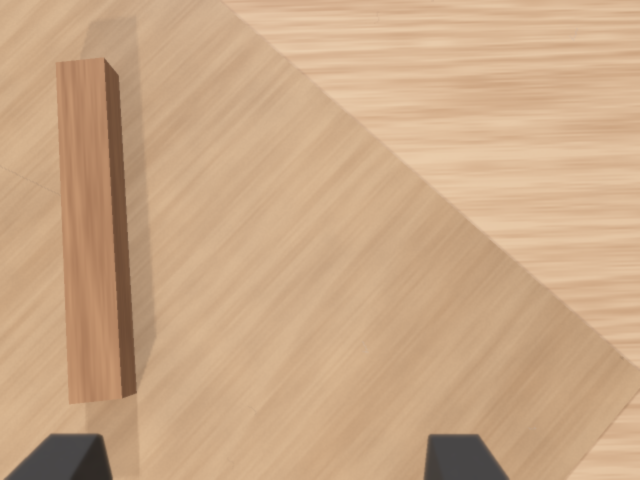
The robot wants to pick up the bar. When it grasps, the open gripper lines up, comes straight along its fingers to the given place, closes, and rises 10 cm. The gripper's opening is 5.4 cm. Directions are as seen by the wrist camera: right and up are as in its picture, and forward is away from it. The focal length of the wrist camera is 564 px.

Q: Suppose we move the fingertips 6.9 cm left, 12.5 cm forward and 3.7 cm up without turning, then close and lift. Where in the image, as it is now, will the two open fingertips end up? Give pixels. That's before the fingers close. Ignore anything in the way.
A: (52, 240) and (189, 240)

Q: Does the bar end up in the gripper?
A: Yes
